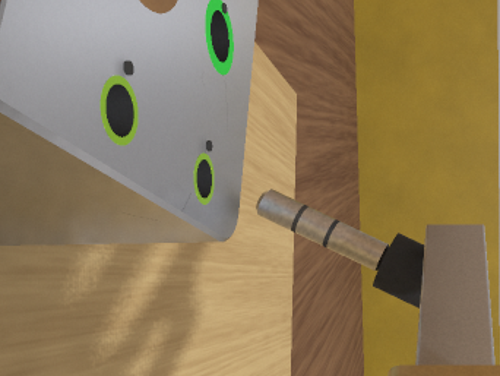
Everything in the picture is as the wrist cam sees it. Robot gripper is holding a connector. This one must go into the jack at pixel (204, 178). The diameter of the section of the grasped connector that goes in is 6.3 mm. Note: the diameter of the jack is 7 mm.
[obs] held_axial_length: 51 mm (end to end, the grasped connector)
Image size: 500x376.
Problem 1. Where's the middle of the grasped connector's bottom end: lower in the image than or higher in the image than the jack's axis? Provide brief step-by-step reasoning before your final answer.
Tip at (261, 200), jack at (204, 178)
Gap along the axis ≈ 3.1 mm
Pushed straight in, it lands at (247, 200)
Its miss has a component of 22.2 px toward the bottom of the picture
Scale that way ≈ 5.06 px/mm
Offset = 22.2 / 5.06 = 4.4 mm
=> lower
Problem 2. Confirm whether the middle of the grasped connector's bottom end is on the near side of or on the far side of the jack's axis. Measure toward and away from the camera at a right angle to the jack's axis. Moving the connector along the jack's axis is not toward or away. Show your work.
Tip at (261, 200), jack at (204, 178)
Gap along the axis ≈ 3.1 mm
Pushed straight in, it lands at (247, 200)
Its miss has a component of 42.3 px to the far side
Scale that way ≈ 1.82 px/mm
Offset = 42.3 / 1.82 = 23.2 mm
=> far side
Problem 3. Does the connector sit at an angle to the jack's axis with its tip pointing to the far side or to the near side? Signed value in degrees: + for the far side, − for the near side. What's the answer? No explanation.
+4
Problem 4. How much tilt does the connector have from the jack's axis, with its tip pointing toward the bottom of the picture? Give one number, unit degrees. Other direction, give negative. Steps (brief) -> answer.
Tip at (261, 200)
30 mm back along its center line: (385, 259)
If it were straight, that would be at (399, 198)
The difference has a component of 60.3 px toward the bottom of the picture
At about 4.61 px/mm, that's 60.3 / 4.61 = 13.1 mm
Its rear end leans asin(13.1 / 30) = 26° that way, so its tip points toward the top of the picture
=> -26
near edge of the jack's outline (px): (196, 178)
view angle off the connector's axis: 72°
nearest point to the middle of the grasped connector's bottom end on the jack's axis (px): (221, 178)
